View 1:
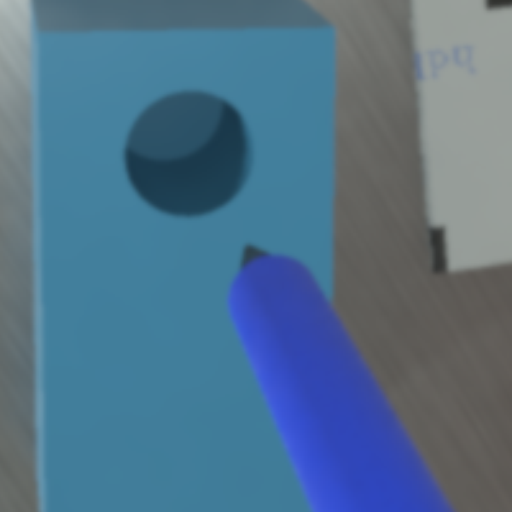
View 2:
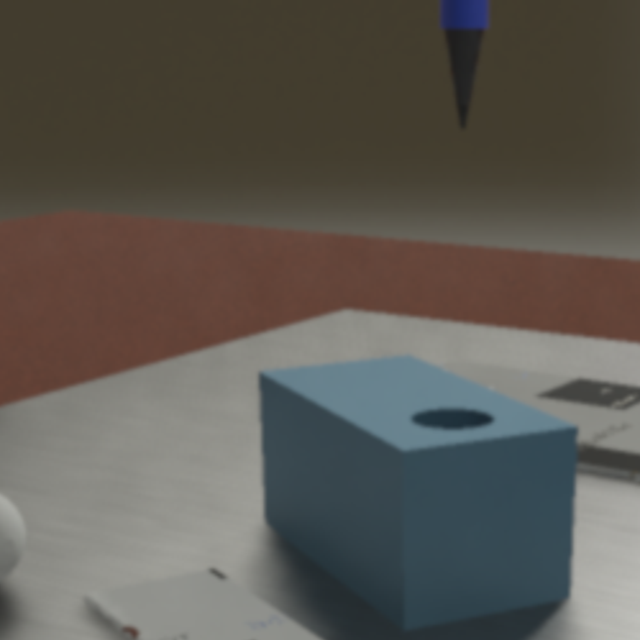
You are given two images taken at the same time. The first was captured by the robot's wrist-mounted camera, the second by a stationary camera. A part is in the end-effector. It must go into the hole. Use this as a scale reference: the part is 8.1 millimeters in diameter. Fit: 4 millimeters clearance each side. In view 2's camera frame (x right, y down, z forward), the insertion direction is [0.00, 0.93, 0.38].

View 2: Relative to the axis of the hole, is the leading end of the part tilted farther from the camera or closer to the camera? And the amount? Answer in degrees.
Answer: 0 degrees

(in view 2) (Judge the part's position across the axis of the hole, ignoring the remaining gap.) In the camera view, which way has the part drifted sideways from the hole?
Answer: To the right

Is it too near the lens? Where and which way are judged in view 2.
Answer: Yes

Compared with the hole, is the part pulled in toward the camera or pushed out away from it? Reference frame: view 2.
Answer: Pulled in
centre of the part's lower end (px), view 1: (248, 248)
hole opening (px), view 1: (189, 154)
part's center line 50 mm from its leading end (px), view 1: (345, 440)
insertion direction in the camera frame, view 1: [-0.23, -0.17, 0.96]
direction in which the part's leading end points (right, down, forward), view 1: [-0.23, -0.17, 0.96]
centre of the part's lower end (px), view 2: (462, 128)
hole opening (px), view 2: (452, 418)
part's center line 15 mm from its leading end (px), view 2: (463, 36)
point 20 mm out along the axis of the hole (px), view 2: (453, 312)
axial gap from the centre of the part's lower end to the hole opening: 52.5 mm
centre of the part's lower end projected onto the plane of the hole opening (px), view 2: (459, 422)
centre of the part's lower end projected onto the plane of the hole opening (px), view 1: (189, 132)

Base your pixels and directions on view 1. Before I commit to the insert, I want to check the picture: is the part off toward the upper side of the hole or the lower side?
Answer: It's off toward the upper side in the picture.

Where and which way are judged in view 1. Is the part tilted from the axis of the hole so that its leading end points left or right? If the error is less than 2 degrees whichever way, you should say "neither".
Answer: neither
